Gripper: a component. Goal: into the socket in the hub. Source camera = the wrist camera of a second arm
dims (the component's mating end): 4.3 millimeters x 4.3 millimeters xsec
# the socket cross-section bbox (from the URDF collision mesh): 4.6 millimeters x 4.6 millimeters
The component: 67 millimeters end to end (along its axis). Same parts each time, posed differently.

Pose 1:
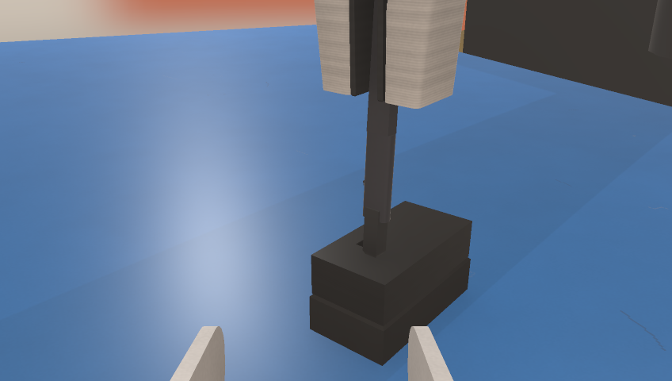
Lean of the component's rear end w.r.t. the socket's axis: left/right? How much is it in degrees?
Right, 2 degrees
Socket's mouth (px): (368, 243)
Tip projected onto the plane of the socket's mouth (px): (374, 255)
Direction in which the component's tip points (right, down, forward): [-0.03, 0.93, 0.36]
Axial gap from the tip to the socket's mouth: 0.4 mm

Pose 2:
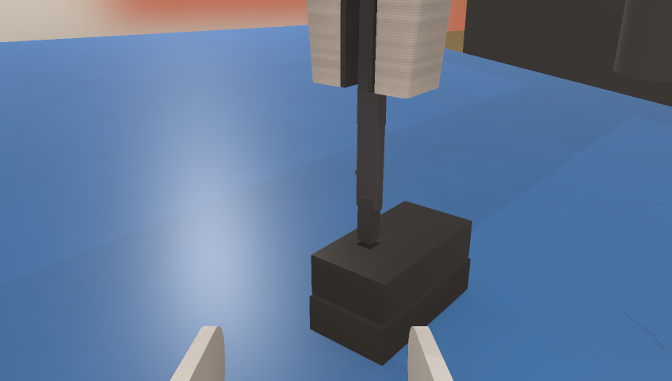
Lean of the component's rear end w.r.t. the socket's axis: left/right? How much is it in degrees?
0 degrees
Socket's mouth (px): (368, 243)
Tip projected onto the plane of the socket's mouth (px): (368, 243)
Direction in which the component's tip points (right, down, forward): [0.00, 0.92, 0.39]
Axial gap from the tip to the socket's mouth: 1.0 mm

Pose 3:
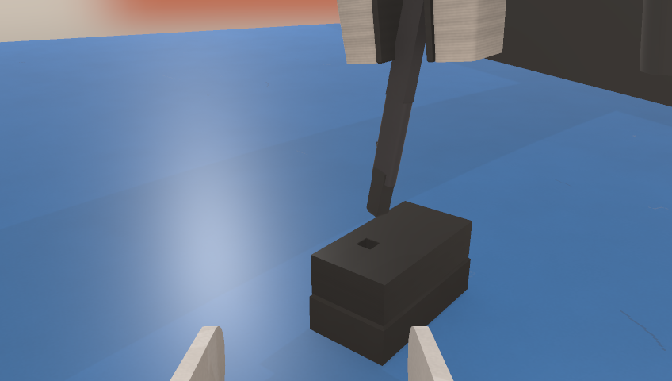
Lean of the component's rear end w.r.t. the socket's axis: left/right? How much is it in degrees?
Right, 8 degrees
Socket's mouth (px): (368, 243)
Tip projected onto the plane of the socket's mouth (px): (376, 240)
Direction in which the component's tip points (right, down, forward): [-0.13, 0.87, 0.48]
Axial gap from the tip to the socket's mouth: 8.3 mm

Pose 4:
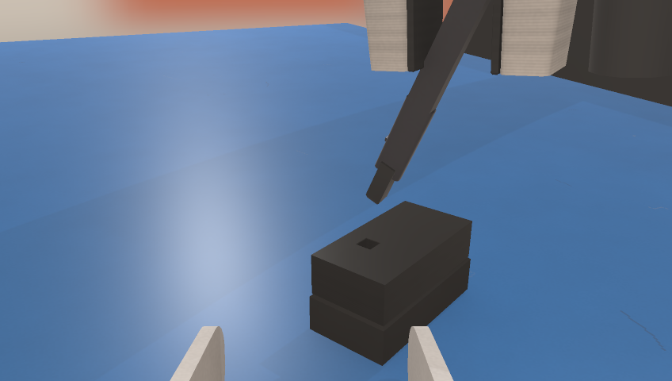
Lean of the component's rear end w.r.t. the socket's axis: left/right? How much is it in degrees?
Right, 18 degrees
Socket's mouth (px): (368, 243)
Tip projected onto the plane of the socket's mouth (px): (373, 239)
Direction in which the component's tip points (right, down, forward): [-0.27, 0.67, 0.69]
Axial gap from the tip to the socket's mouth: 12.5 mm

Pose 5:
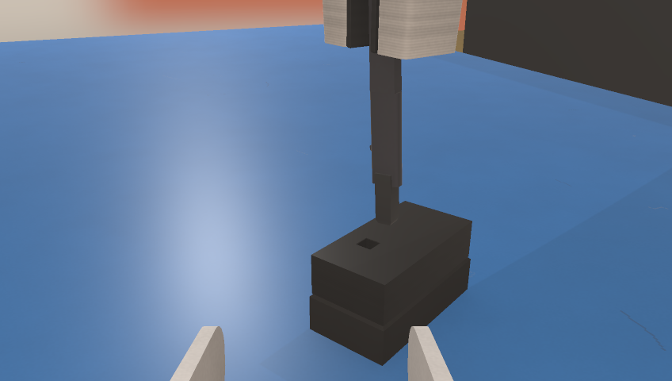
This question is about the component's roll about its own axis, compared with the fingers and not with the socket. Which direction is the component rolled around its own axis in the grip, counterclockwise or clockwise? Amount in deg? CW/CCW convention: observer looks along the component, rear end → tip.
Counterclockwise, 20 degrees
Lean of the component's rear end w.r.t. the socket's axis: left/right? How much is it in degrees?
Left, 3 degrees
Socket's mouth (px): (368, 243)
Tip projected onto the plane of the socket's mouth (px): (385, 261)
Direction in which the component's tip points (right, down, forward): [0.05, 0.93, 0.36]
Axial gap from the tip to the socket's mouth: 11.2 mm

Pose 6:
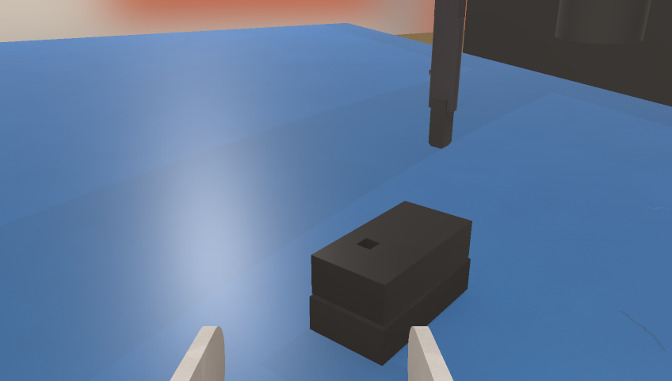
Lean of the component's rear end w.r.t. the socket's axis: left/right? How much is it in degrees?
0 degrees
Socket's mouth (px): (368, 243)
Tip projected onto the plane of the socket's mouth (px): (433, 234)
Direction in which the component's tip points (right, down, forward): [0.01, 0.91, 0.42]
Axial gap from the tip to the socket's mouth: 26.3 mm

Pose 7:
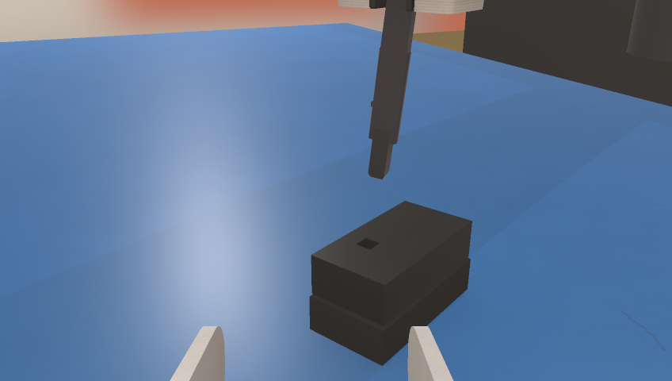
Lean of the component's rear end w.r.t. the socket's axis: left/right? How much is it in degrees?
Right, 5 degrees
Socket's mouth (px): (368, 243)
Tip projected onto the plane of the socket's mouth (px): (376, 242)
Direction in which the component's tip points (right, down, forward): [-0.08, 0.88, 0.47]
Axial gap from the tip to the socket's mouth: 19.7 mm
